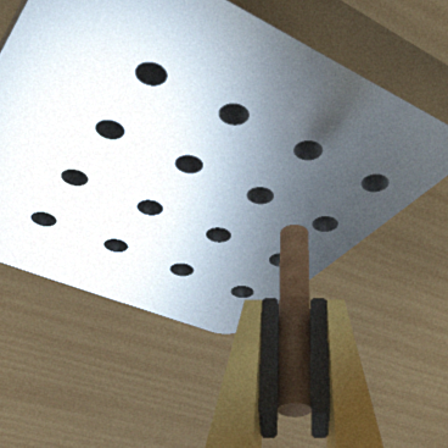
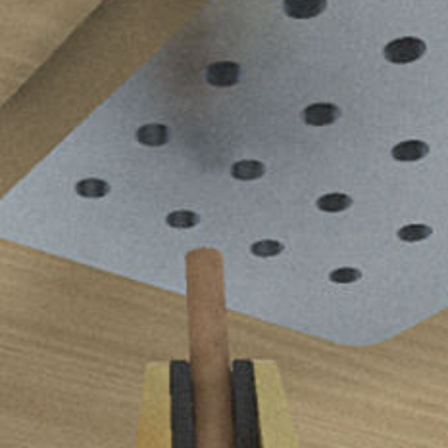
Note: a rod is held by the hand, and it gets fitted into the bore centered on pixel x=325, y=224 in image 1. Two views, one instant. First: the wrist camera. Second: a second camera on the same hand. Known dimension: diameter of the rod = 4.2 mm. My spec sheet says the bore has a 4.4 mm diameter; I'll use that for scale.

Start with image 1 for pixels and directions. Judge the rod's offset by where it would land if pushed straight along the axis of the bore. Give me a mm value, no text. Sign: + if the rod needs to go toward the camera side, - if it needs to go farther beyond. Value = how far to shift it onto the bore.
-10.4

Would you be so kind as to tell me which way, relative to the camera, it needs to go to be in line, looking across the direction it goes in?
Away from the camera

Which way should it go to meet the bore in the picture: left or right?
Right
